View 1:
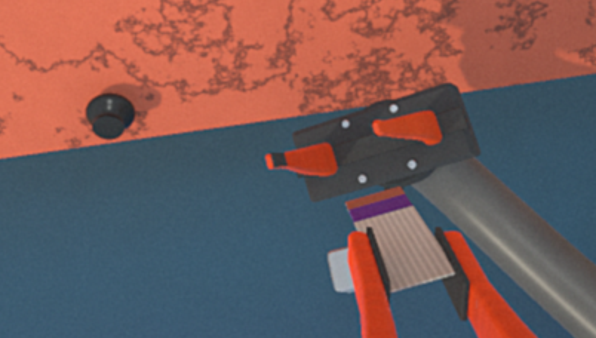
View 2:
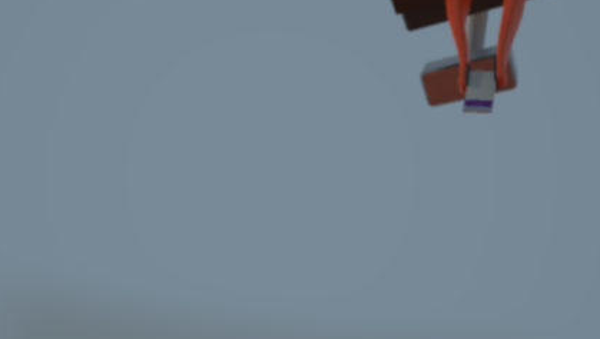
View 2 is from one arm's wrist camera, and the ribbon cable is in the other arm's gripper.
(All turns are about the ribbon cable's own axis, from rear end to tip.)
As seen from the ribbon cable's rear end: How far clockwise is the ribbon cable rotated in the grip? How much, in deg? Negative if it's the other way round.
-15
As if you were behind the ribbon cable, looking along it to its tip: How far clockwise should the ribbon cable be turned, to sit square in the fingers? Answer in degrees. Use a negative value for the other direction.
15
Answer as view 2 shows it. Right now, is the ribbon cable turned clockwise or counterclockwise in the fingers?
clockwise
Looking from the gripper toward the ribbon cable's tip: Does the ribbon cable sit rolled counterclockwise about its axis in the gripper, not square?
yes
